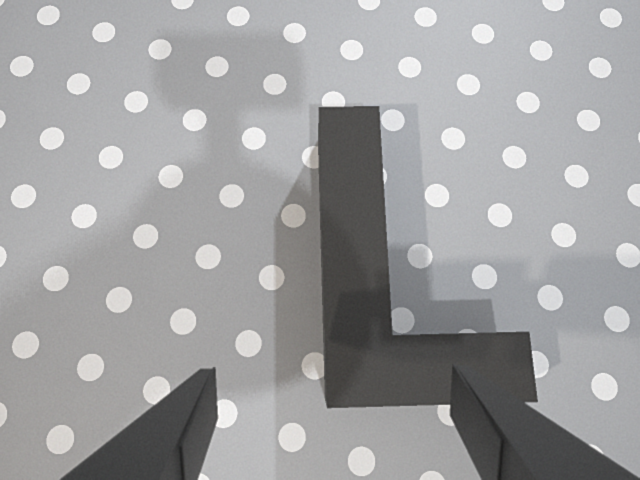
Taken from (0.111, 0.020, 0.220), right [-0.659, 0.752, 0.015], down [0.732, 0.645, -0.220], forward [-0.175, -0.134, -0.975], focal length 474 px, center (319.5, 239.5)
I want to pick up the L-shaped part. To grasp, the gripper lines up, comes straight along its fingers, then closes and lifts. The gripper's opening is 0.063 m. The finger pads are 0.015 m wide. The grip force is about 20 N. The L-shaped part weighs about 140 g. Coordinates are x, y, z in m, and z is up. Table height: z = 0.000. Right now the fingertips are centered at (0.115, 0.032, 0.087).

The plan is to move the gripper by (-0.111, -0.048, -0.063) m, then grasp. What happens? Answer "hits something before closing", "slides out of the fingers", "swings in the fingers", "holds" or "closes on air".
hits something before closing

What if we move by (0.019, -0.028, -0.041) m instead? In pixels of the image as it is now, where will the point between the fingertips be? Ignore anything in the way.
(234, 368)

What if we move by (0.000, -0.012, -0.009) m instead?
(302, 360)
